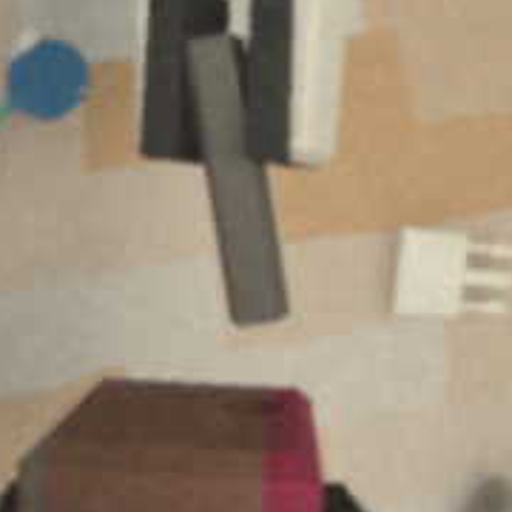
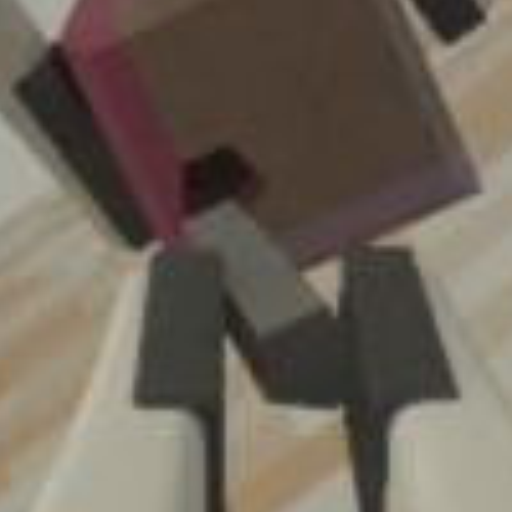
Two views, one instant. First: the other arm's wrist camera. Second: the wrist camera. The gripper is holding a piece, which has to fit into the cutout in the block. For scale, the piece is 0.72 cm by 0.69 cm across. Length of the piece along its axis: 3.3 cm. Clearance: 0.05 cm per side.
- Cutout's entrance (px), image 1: [251, 405]
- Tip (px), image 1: [259, 318]
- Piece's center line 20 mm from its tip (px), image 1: [231, 147]
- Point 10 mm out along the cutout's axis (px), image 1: [254, 321]
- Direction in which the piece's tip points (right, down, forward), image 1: [0.18, 0.97, 0.18]
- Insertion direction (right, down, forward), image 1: [-0.02, 0.99, 0.15]
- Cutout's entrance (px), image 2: [219, 187]
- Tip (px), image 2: [223, 242]
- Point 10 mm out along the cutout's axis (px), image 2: [222, 226]
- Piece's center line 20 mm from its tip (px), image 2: [270, 306]
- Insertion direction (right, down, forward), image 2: [-0.05, -0.15, 0.99]
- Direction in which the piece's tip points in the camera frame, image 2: [-0.19, -0.02, 0.98]
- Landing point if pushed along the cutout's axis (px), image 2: [220, 202]
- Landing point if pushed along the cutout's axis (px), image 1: [256, 403]
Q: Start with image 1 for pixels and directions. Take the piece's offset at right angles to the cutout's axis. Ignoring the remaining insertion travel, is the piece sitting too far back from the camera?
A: Yes.
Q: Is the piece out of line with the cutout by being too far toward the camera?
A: No
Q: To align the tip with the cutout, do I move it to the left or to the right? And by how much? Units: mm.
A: 0.6 mm left
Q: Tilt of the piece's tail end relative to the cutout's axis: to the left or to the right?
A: Left
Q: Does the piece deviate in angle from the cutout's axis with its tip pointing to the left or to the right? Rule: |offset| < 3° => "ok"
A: Right
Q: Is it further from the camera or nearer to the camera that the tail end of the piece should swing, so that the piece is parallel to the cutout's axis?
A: Further
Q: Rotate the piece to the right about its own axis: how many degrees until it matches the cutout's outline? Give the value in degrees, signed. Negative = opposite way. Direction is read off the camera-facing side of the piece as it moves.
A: 1.0
